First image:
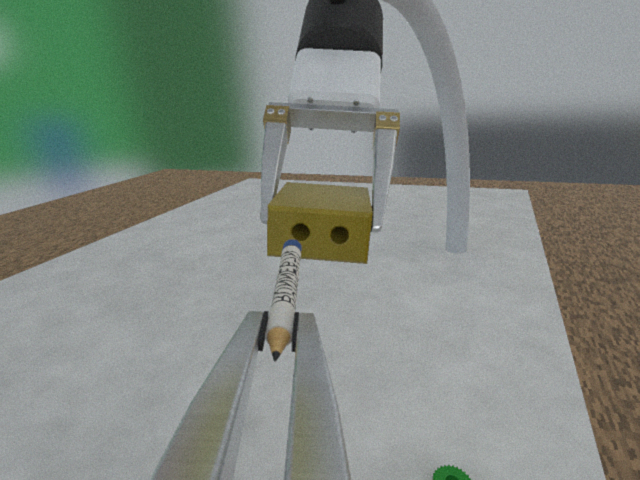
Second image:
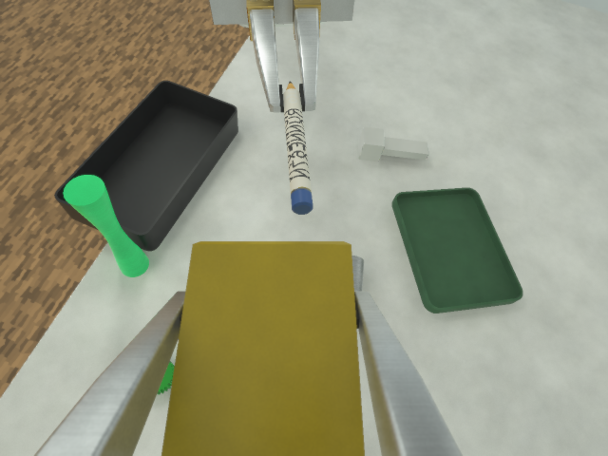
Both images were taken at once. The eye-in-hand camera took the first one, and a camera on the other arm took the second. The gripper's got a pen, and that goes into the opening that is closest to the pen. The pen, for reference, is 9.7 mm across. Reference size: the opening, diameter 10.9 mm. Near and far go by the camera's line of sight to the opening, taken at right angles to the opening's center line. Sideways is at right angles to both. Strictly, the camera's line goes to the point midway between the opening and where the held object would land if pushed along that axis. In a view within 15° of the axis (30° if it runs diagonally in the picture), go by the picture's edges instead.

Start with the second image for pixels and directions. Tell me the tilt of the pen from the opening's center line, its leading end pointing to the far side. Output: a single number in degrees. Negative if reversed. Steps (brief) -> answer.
Leading end at (302, 210)
50 mm back along its center line: (294, 130)
If it were straight, that would be at (302, 125)
The difference has a component of 5.1 px to the far side
At about 1.35 px/mm, that's 5.1 / 1.35 = 3.8 mm
Its back end leans asin(3.8 / 50) = 4° that way, so its leading end points to the near side
=> -4
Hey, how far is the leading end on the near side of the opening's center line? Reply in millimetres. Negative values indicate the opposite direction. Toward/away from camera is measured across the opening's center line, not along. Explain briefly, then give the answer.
The second image: leading end at (302, 210), opening at (298, 253)
The first image: leading end at (292, 246), opening at (300, 232)
Let g be the gap along the axis, d the offset away from the second image's camera, and s the offset to the right in the second image
s ≈ 1.6 mm
In the second image it looks 19.6 mm out along the axis: 0.92 g - 0.4 d = 19.6
In the first image it looks 8.6 mm out along the axis: 0.33 g + 0.89 d + 0.3 s = 8.6
Solving: g = 21.8 mm, d = 1.1 mm
=> -1.1
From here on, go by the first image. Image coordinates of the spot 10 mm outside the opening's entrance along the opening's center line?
(298, 238)
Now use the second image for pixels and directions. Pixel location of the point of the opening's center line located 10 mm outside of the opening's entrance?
(299, 232)
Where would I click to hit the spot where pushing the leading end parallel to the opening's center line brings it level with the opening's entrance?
(302, 254)
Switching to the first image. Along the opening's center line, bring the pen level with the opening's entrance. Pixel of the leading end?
(297, 234)
